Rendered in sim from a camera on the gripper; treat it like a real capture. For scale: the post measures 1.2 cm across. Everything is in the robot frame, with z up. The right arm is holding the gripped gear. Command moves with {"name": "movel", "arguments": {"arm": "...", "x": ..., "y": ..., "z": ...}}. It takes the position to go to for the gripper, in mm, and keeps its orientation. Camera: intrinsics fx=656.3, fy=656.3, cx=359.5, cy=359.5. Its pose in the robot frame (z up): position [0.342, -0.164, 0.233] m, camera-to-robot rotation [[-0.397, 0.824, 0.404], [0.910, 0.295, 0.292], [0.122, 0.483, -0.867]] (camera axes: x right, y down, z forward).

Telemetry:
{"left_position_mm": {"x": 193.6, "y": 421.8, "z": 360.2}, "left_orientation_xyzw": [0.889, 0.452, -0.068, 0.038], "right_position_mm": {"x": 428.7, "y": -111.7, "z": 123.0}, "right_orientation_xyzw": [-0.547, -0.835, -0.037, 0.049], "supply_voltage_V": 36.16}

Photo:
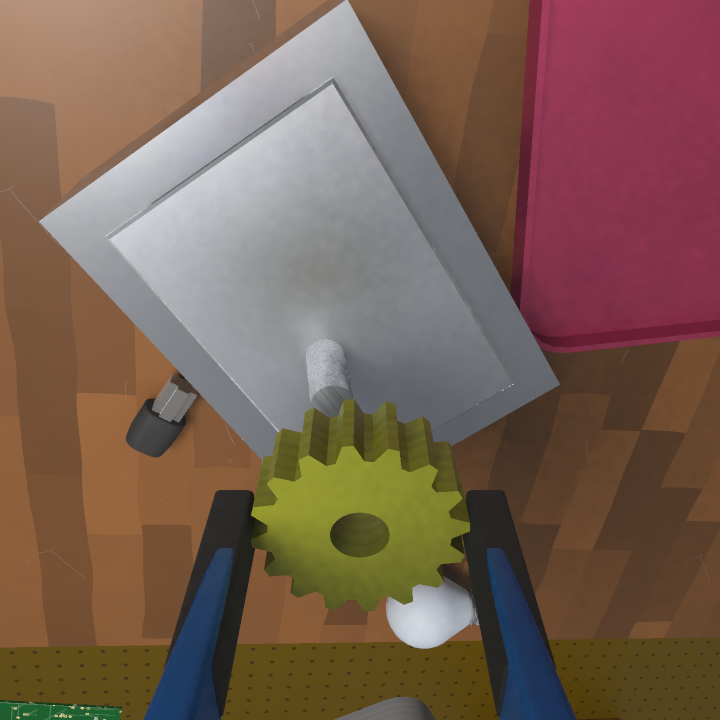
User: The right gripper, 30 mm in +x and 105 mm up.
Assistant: {"name": "movel", "arguments": {"arm": "right", "x": 458.7, "y": -111.7, "z": 228.0}}
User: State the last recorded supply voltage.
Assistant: 36.16 V
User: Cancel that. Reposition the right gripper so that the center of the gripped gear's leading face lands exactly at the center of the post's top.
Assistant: {"name": "movel", "arguments": {"arm": "right", "x": 429.4, "y": -115.2, "z": 89.9}}
